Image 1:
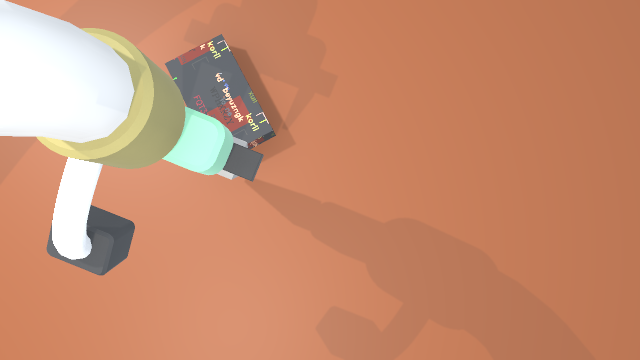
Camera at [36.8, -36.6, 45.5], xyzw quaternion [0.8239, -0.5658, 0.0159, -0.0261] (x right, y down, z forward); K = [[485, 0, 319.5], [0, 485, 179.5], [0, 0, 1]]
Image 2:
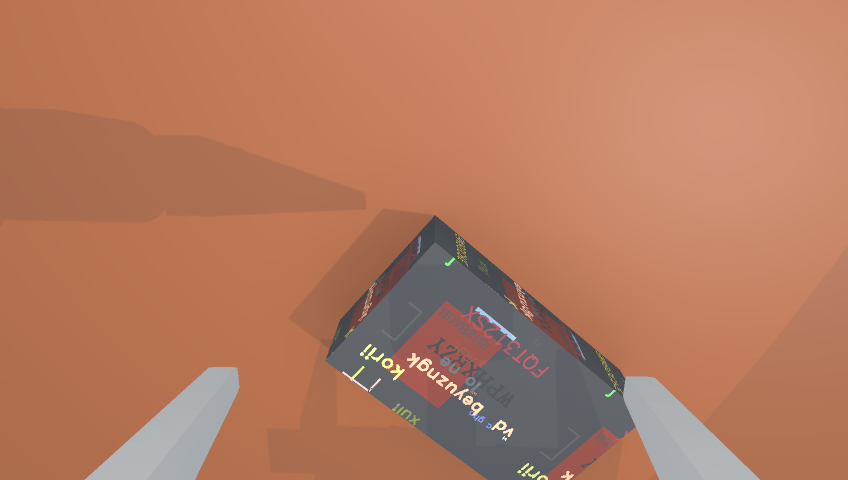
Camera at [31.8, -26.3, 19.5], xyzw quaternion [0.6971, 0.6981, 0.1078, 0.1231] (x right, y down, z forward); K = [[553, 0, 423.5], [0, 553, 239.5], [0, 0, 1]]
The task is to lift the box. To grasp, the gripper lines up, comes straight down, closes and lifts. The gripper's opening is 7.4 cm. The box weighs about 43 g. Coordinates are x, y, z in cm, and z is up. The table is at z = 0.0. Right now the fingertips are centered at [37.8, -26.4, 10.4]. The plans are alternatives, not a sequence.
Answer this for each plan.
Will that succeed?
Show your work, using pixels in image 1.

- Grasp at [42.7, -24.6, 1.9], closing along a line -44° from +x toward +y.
Open fingertips: [185, 118] and [259, 84]
Their height above the table: 1.9 cm
Way in: clear.
The fingers overlap it by 1.1 cm from their tips.
Width at the pads: 5.7 cm
Once gripped, the pads press on it head-on.
Weight: about 43 g
Center of mass: [222, 100], 0.3 cm horizontally from the middle of where it's gripped
The pads can hold that.
Answer: Yes.

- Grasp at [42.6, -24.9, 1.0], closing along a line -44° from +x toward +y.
Open fingertips: [189, 121] and [262, 88]
Their height above the table: 1.0 cm
Way in: clear.
The fingers overlap it by 2.0 cm from their tips.
Width at the pads: 5.7 cm
Once gripped, the pads press on it head-on.
Weight: about 43 g
Center of mass: [222, 100], 0.5 cm horizontally from the middle of where it's gripped
The pads can hold that.
Answer: Yes.
